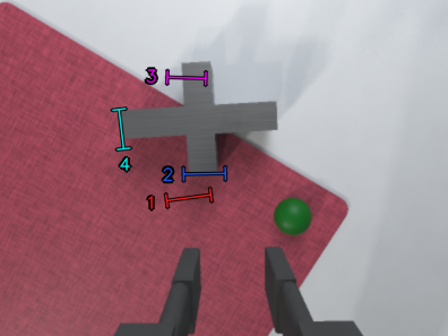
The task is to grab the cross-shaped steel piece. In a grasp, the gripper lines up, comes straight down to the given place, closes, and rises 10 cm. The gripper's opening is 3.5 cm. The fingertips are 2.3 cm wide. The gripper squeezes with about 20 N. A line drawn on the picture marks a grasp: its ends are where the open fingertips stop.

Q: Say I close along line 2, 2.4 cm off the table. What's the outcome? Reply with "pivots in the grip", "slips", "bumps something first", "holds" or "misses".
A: pivots in the grip
